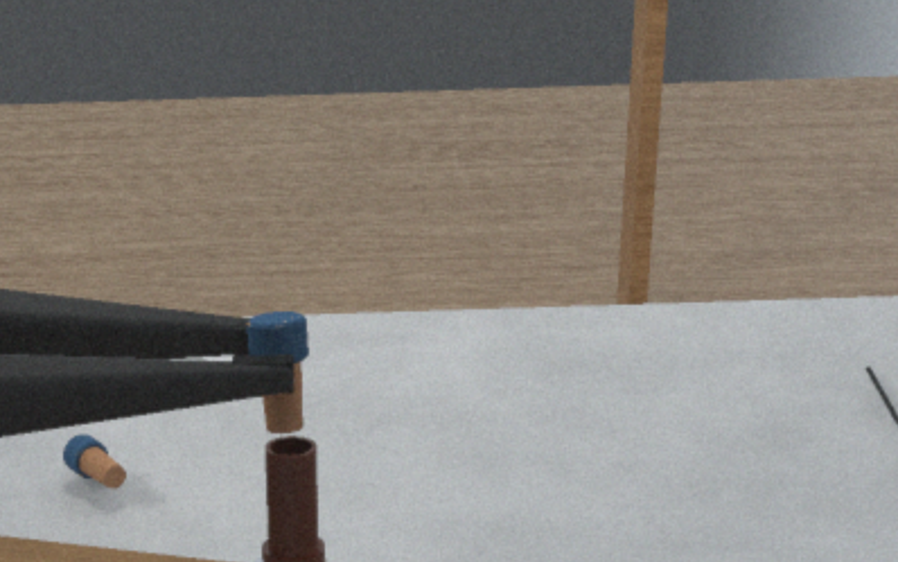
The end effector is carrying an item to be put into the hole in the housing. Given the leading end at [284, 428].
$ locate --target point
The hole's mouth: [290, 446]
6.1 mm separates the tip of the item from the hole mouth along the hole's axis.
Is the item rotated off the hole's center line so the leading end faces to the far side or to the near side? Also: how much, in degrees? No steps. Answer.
Near side, 7 deg

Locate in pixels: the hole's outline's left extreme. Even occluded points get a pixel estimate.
[269, 447]

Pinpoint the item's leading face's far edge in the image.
[284, 423]

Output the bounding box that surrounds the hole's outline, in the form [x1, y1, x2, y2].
[269, 437, 312, 455]

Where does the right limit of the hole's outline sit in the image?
[312, 445]

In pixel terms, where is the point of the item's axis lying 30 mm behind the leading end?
[277, 330]

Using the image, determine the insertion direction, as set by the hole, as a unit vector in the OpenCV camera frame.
[0.03, 0.87, 0.50]

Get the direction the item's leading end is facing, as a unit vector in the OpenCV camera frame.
[0.08, 0.92, 0.39]

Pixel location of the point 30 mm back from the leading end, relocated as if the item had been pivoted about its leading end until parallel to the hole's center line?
[282, 334]

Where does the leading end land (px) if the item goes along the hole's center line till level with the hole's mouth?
[285, 446]

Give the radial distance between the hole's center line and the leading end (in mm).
1.6 mm
